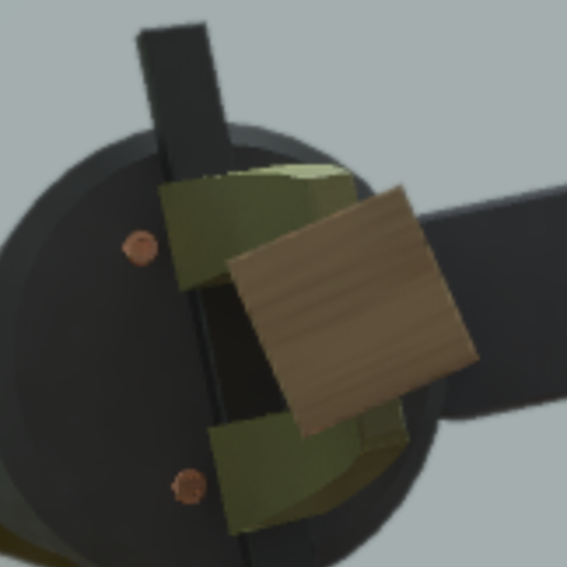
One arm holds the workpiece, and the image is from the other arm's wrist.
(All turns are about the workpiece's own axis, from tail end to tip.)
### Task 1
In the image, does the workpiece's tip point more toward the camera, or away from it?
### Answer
Toward
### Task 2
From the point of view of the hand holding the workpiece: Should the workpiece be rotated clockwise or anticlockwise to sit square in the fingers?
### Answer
Anticlockwise
